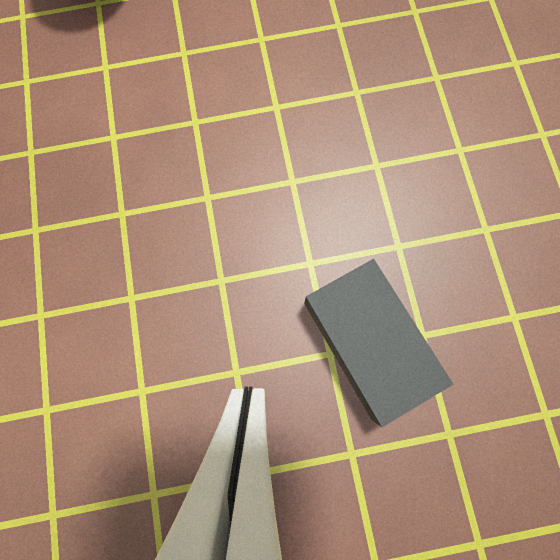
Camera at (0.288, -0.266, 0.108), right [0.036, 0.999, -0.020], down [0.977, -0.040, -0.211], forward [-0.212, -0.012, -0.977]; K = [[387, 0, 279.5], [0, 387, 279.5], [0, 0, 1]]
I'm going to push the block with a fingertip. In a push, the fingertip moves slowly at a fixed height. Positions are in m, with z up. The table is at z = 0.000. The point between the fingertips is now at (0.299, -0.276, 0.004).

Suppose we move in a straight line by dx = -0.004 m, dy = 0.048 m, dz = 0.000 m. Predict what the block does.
It slides, and turns counterclockwise by about 50° (seen from above).

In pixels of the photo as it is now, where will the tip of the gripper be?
(437, 384)

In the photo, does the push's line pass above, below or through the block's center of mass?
Below it

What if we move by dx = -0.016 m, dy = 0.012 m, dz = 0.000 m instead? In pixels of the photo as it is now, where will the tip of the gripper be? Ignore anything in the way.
(292, 343)

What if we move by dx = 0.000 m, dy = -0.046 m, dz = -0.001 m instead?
(74, 415)
